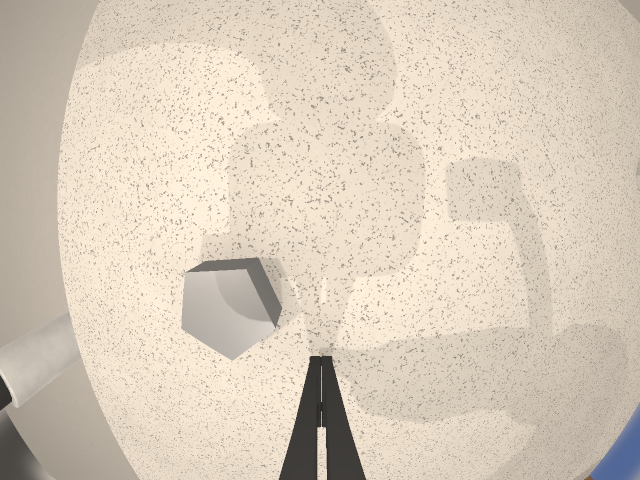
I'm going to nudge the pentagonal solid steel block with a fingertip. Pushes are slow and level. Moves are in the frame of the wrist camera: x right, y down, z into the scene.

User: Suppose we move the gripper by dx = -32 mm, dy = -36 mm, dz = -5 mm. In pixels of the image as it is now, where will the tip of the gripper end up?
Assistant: (259, 309)

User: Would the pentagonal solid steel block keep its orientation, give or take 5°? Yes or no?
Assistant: No
